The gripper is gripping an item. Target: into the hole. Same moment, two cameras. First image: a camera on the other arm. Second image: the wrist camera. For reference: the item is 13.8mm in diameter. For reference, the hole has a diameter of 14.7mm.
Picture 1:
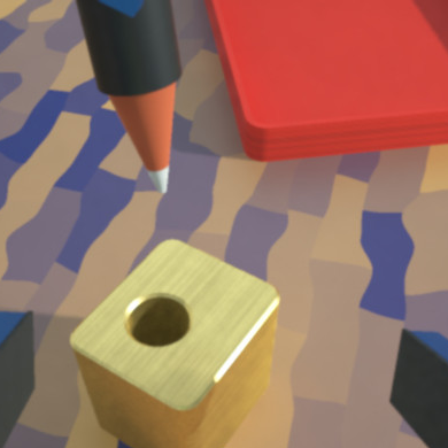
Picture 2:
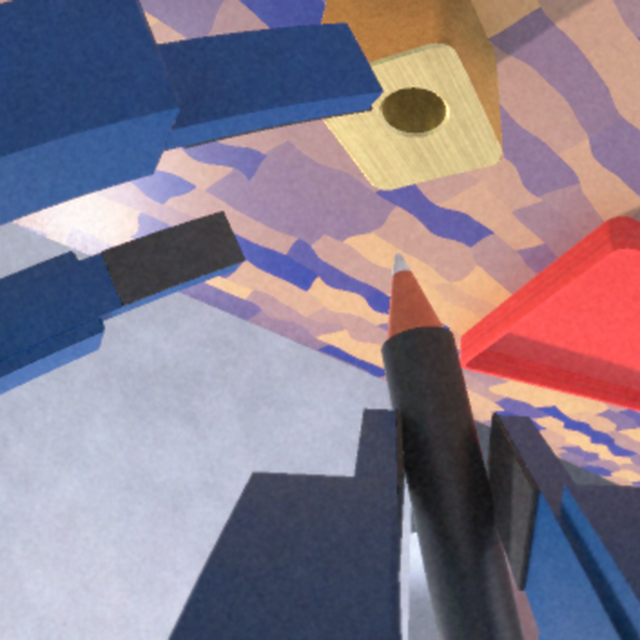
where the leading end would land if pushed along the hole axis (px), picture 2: [405, 123]
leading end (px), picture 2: [398, 255]
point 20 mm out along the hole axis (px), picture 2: [411, 177]

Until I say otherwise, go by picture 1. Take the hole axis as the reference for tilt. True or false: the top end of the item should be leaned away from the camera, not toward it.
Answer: False

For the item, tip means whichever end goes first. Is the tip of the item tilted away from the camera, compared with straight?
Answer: No

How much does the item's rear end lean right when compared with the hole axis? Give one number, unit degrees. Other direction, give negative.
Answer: -5
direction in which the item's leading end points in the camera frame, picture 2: [-0.20, -0.94, 0.29]
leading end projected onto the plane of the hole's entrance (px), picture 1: [174, 318]
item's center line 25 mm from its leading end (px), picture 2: [422, 367]
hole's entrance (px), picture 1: [158, 319]

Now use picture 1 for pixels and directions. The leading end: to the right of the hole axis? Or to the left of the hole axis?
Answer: right

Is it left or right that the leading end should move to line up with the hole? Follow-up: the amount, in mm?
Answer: 3.8 mm left
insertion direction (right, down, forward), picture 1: [0.02, 0.58, 0.81]
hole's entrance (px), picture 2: [414, 113]
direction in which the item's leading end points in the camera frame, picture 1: [0.13, 0.72, 0.68]
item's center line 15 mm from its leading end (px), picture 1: [146, 110]
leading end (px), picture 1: [162, 191]
